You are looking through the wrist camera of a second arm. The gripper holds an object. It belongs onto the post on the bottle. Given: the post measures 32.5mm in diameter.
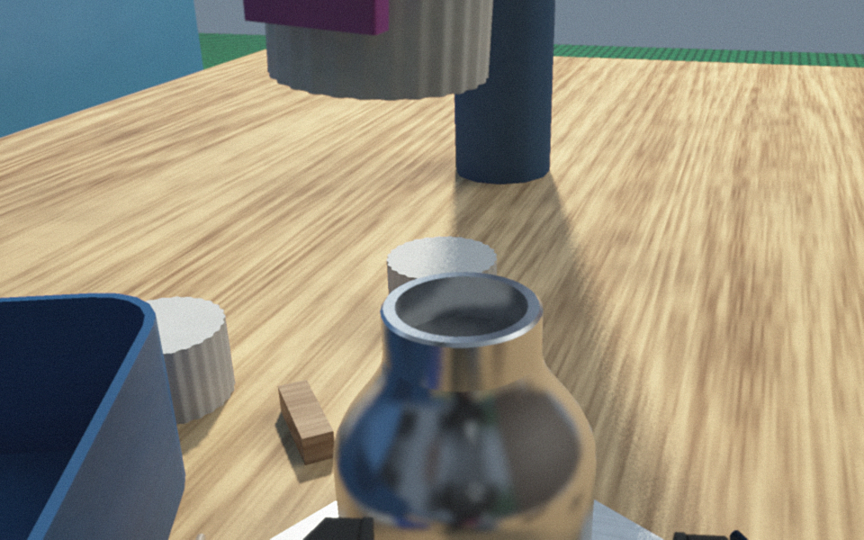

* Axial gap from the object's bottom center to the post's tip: 4.7 cm
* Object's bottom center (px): (378, 71)
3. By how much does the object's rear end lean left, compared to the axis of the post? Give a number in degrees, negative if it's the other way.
-4
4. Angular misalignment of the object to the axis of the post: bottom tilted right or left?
Left
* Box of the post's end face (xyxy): [383, 272, 539, 342]
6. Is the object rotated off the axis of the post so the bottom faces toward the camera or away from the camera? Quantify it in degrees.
Away, 2°
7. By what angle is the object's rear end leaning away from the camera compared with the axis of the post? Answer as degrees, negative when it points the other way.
-2
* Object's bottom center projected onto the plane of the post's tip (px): (392, 308)
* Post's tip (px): (461, 304)
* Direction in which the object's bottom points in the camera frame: [-0.03, 0.89, 0.45]
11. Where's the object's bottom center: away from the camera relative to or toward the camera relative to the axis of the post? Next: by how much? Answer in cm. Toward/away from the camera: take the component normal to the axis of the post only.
Toward, 0.1 cm
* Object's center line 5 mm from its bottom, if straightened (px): (377, 42)
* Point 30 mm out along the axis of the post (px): (458, 159)
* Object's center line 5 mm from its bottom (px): (378, 42)
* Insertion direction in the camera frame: [0.03, 0.91, 0.41]
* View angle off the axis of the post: 63°
